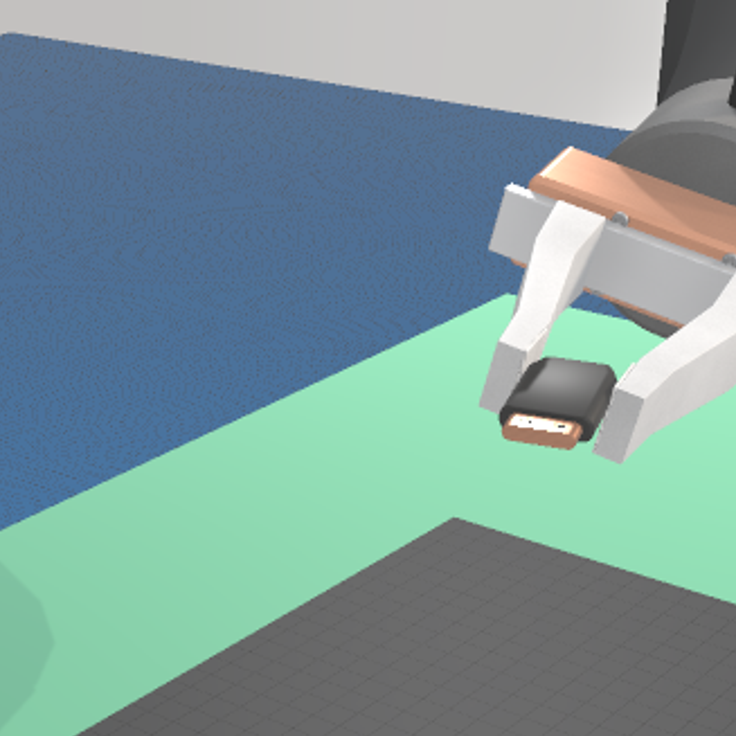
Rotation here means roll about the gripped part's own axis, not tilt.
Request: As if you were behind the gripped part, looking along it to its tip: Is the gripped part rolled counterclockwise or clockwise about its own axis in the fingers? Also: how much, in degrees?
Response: Clockwise, 12.8 degrees
